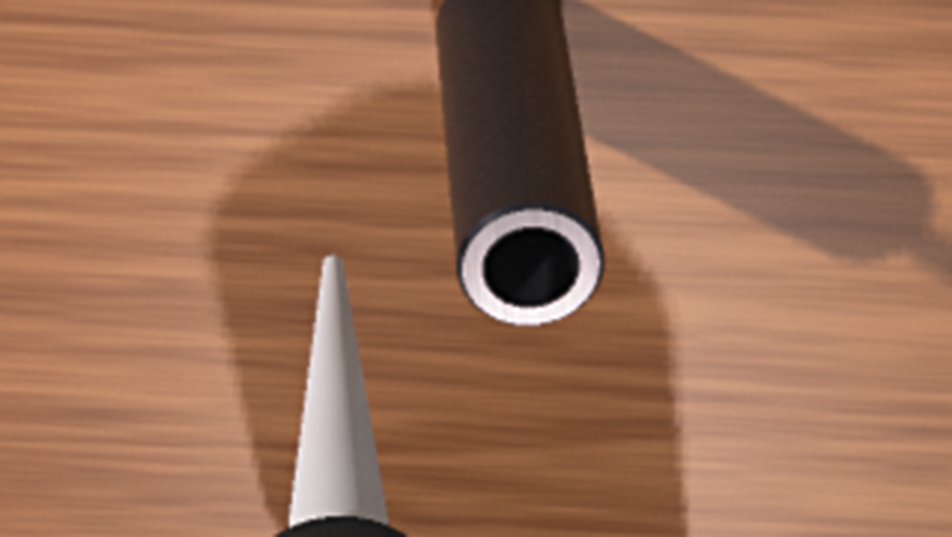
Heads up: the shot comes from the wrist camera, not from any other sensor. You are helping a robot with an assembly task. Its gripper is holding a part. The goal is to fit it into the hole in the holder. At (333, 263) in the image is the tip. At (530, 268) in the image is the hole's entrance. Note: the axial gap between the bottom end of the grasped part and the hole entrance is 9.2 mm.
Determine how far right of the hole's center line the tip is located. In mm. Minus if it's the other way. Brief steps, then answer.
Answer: Tip at (333, 263), hole at (530, 268)
Gap along the axis ≈ 9.2 mm
Pushed straight in, it lands at (331, 185)
Its miss has a component of 192.4 px left
Scale that way ≈ 15.19 px/mm
Offset = 192.4 / 15.19 = 12.7 mm
Answer: -12.7
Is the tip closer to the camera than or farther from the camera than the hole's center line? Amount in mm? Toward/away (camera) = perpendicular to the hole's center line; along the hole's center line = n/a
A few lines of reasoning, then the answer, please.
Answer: Tip at (333, 263), hole at (530, 268)
Gap along the axis ≈ 9.2 mm
Pushed straight in, it lands at (331, 185)
Its miss has a component of 97.9 px closer to the camera
Scale that way ≈ 12.75 px/mm
Offset = 97.9 / 12.75 = 7.7 mm
Answer: 7.7 mm closer
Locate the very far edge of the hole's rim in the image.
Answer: (533, 308)
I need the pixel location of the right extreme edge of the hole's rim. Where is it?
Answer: (580, 264)
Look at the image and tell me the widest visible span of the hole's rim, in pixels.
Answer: 99
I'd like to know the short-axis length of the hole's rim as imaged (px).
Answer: 81
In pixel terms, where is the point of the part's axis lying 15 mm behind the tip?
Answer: (336, 407)
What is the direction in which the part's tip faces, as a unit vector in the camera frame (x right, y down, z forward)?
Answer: [0.00, -0.56, 0.83]
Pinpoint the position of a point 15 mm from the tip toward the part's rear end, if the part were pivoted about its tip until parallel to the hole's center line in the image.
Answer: (336, 407)
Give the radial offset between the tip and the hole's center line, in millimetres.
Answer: 14.8
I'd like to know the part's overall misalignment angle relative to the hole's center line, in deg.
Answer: 0
